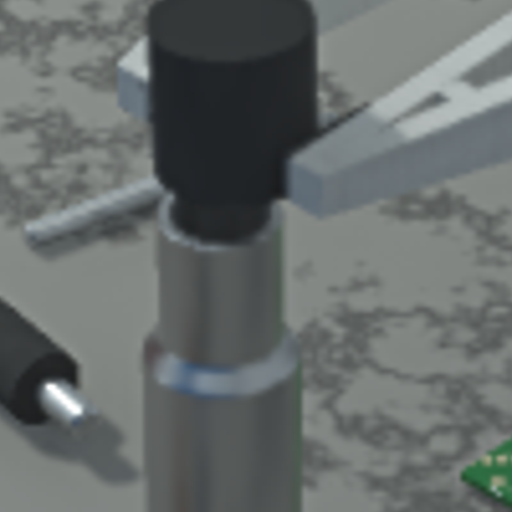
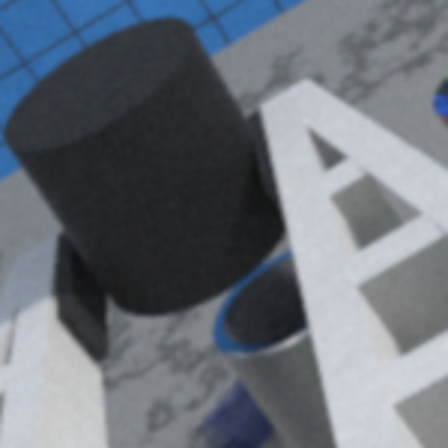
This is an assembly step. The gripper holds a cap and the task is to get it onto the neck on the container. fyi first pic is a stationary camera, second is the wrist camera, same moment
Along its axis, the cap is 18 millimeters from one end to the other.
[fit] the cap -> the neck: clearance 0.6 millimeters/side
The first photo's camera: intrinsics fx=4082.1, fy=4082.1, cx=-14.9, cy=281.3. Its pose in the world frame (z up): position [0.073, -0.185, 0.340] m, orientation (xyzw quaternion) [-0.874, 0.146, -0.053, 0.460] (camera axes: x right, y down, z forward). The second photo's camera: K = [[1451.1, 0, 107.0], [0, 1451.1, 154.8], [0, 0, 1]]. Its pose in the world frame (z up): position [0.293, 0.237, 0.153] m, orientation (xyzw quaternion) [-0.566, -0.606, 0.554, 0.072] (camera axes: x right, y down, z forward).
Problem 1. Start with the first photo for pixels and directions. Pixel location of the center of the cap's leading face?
(236, 166)

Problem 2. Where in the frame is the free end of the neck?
(220, 211)

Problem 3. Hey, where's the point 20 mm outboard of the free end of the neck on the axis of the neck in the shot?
(218, 58)

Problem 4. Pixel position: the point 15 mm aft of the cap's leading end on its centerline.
(231, 46)

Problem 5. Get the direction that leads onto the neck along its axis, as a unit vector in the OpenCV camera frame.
[0.04, 0.82, 0.57]

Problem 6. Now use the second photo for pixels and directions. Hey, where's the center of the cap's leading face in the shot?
(201, 247)

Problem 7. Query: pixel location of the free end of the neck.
(279, 298)

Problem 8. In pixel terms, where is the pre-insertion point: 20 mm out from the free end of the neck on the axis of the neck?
(161, 127)

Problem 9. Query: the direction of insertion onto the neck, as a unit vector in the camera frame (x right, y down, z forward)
[0.54, 0.75, 0.38]

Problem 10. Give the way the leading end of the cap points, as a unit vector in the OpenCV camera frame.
[0.50, 0.77, 0.39]

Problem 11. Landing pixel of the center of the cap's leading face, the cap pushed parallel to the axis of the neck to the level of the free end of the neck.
(246, 311)

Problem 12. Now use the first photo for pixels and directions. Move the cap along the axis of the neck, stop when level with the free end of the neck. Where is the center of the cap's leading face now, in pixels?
(237, 225)

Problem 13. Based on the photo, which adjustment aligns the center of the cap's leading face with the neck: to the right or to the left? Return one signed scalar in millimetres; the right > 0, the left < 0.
-2

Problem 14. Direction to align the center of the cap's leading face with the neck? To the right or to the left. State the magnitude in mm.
Left, 2 mm

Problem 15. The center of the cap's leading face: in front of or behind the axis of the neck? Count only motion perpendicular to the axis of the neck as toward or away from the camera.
In front

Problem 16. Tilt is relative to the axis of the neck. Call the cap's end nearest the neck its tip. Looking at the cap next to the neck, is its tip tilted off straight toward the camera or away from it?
Its tip is tilted off toward the camera.

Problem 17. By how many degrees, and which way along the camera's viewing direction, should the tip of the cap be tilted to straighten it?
2° away from the camera
